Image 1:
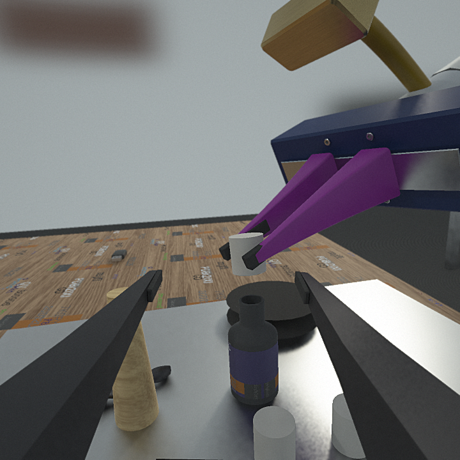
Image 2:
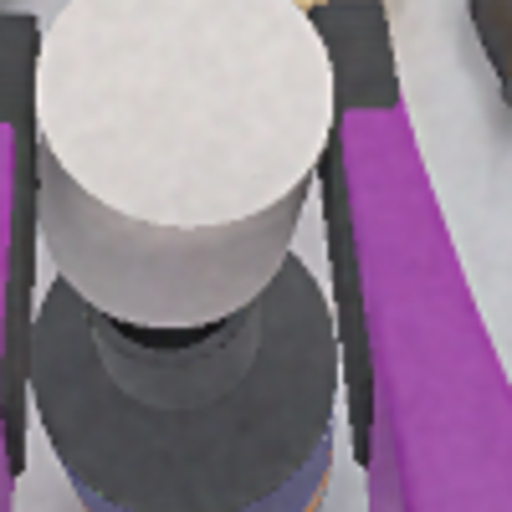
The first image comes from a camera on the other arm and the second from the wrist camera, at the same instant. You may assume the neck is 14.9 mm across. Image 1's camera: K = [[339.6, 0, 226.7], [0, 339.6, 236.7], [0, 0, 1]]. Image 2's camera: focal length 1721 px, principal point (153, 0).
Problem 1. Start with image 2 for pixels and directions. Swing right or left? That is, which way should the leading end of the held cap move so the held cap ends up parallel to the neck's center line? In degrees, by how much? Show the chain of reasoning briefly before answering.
Leading end at (166, 205)
20 mm back along its center line: (184, 91)
If it were straight, that would be at (146, 92)
The difference has a component of 37.1 px right
At about 15.35 px/mm, that's 37.1 / 15.35 = 2.4 mm
Its tail end leans asin(2.4 / 20) = 7° that way, so its leading end points left
Final answer: Right, 7°
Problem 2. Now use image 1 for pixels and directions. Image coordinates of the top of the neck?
(251, 299)
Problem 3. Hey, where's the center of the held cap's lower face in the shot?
(249, 271)
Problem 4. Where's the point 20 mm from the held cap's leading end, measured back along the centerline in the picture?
(245, 236)
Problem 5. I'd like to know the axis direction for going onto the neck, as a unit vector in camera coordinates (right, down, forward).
[0.05, 0.97, 0.24]
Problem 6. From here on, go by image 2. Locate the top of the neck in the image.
(167, 279)
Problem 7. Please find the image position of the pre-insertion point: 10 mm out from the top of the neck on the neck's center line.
(159, 237)
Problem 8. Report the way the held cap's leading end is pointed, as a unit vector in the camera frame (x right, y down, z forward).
[-0.05, 0.47, 0.88]
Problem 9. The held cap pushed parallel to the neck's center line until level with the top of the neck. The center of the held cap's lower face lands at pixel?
(180, 278)
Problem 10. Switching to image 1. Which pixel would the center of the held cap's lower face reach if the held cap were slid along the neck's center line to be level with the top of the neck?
(250, 299)
